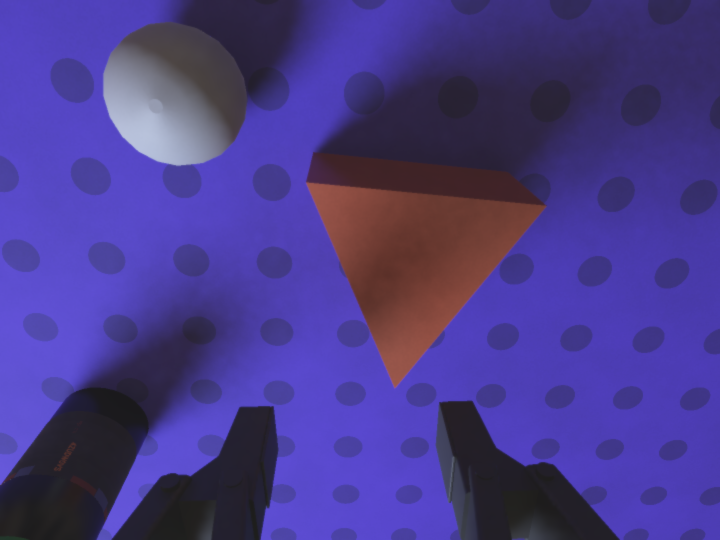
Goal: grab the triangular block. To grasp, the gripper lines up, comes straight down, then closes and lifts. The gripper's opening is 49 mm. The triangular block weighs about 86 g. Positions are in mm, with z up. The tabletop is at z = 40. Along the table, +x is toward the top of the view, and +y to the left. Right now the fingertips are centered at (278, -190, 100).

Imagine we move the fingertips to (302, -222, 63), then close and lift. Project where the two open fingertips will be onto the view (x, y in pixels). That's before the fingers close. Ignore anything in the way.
(374, 299) and (512, 296)

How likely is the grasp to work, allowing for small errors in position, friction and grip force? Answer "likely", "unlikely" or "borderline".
unlikely
